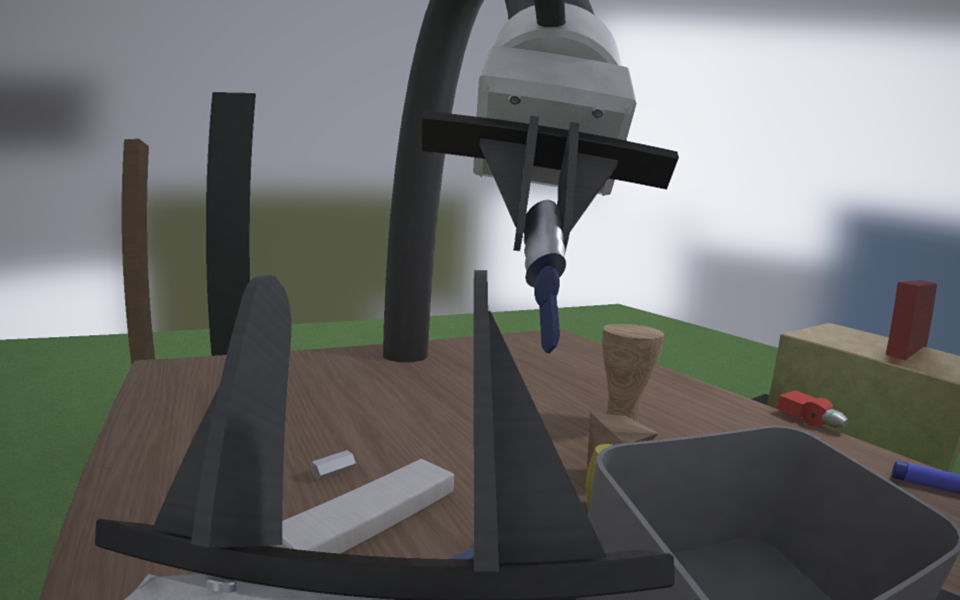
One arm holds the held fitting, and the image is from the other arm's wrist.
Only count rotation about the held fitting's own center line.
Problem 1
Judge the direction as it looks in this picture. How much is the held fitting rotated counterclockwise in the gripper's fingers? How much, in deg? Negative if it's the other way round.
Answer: -18.9

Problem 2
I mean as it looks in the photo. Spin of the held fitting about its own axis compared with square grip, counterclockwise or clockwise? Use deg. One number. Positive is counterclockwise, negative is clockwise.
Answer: -18.9

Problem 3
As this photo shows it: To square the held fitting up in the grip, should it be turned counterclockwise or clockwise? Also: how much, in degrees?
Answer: 18.9° counterclockwise

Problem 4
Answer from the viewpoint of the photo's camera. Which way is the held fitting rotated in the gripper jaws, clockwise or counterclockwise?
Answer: clockwise
